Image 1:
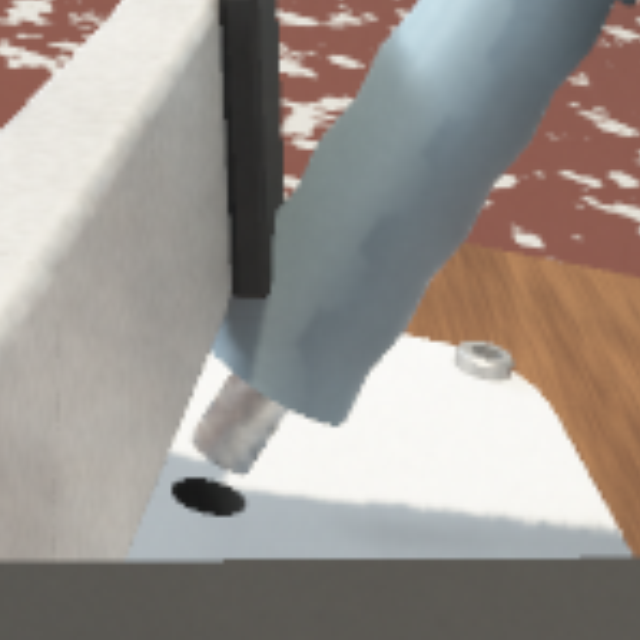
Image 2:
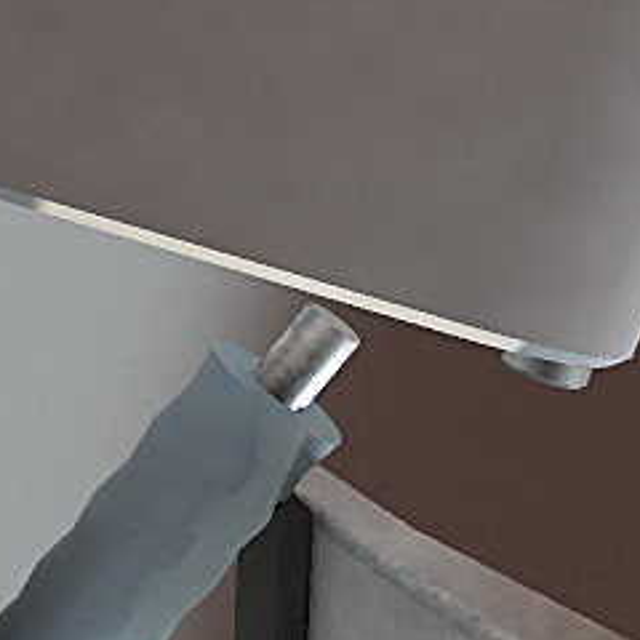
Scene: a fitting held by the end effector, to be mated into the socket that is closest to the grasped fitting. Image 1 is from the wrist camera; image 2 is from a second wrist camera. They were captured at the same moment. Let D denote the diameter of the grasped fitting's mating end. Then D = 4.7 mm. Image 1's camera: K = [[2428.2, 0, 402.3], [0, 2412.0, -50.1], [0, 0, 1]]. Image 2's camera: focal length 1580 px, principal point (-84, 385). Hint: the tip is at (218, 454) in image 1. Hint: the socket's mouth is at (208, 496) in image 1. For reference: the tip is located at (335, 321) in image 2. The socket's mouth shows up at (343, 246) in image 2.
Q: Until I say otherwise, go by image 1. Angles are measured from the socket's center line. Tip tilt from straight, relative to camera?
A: 7° toward the camera.
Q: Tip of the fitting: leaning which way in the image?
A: Left
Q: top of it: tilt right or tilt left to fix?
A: left
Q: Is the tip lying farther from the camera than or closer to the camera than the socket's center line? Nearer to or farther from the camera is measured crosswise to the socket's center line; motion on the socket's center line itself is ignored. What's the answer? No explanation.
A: Closer
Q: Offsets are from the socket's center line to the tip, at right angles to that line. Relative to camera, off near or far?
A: Near
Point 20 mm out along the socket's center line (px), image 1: (274, 232)
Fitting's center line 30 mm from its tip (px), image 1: (460, 86)
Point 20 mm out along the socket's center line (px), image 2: (258, 490)
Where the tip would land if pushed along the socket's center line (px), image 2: (358, 256)
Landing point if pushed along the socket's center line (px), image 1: (201, 521)
